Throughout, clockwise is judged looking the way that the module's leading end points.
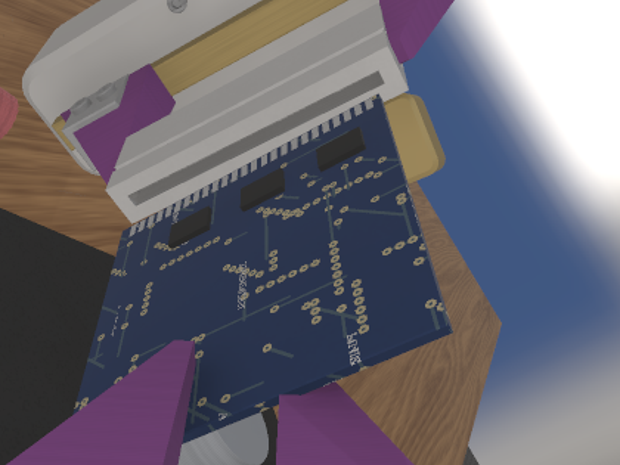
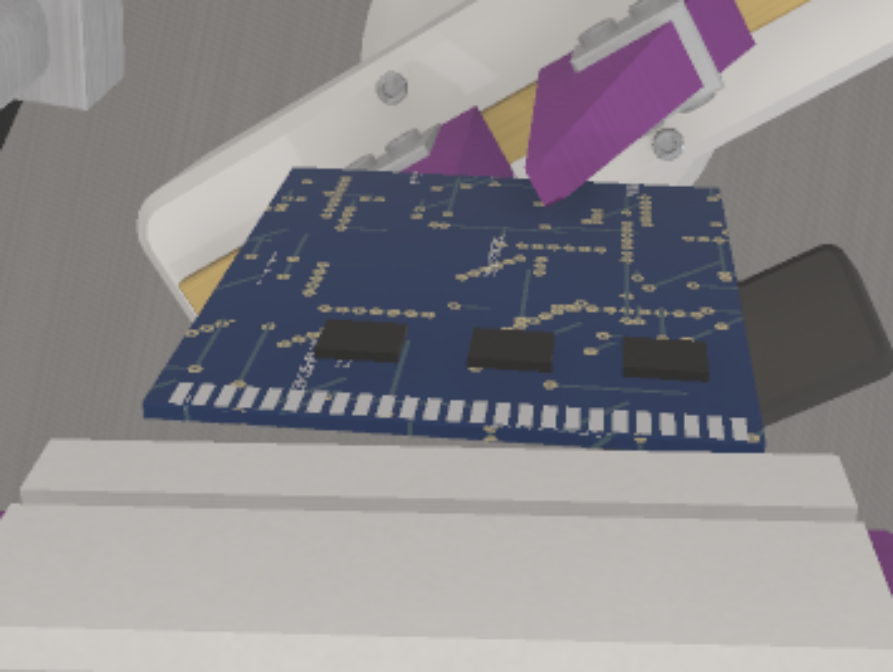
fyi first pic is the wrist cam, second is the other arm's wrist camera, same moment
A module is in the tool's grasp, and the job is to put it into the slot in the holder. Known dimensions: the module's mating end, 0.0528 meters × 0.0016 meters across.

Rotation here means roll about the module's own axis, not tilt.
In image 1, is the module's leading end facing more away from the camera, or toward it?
away
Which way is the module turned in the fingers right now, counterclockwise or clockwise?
counterclockwise
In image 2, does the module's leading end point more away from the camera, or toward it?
toward
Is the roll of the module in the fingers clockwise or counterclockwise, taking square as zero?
counterclockwise
